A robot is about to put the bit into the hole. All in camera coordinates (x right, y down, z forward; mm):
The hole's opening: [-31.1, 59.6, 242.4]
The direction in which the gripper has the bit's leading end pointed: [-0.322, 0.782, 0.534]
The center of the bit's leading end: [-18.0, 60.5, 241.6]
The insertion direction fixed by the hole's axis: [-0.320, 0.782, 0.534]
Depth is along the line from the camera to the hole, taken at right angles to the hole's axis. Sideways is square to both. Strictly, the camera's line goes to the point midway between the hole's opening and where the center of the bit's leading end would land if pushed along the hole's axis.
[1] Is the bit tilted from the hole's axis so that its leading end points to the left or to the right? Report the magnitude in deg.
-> 0°

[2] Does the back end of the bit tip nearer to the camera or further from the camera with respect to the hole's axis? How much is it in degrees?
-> 0°

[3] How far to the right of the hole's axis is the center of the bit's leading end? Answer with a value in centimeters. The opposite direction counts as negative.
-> 1.24
